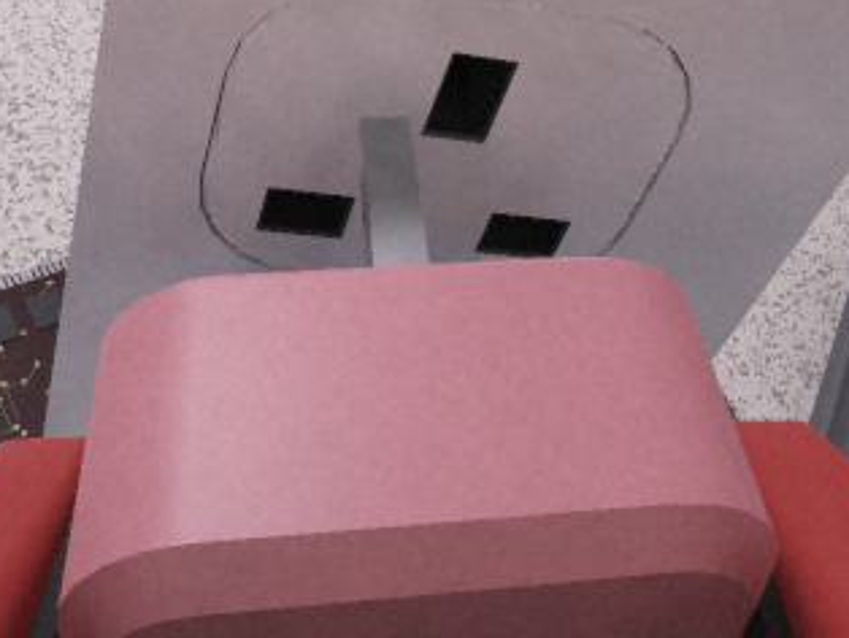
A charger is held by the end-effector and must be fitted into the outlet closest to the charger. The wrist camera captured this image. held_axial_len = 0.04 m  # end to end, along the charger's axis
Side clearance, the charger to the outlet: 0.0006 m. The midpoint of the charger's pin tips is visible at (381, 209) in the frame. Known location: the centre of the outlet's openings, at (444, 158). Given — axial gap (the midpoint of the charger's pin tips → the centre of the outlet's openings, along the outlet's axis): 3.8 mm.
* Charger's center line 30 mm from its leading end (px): (412, 537)
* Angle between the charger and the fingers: 14 degrees
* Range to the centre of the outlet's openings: 10.1 cm
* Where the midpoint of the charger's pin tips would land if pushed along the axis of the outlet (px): (378, 178)
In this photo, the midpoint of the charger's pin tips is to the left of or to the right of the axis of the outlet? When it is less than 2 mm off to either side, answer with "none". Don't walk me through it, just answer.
Left
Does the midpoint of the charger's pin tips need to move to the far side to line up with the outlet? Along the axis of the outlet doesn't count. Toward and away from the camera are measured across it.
No
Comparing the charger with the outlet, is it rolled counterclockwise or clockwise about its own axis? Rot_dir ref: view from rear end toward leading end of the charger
Counterclockwise
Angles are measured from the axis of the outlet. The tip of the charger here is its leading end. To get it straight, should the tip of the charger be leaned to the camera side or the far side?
Lean it 2° to the camera side.
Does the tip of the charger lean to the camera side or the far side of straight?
It leans to the far side, by 2°.
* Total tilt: 2 degrees
